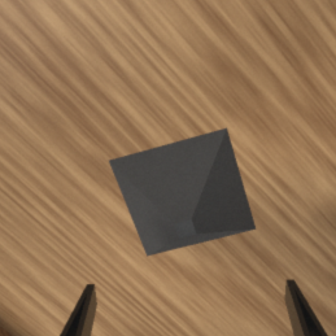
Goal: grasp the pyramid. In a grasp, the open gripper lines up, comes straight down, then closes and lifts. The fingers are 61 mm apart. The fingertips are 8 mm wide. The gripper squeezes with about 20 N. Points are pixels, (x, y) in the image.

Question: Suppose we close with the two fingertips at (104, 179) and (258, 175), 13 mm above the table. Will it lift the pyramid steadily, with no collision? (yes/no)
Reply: no
